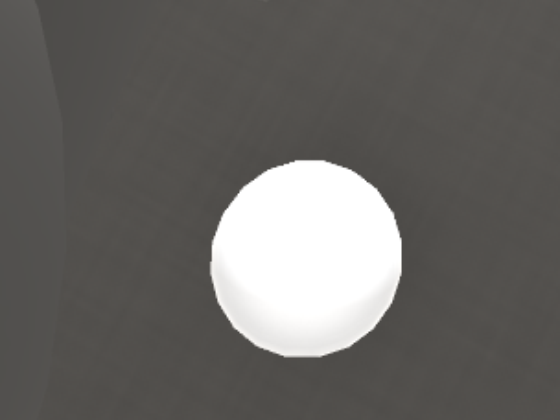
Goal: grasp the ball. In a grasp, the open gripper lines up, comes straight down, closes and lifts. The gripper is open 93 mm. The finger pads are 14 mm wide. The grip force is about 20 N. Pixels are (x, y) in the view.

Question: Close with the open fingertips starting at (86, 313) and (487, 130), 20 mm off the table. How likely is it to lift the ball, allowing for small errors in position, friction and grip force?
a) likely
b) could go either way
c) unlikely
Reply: a
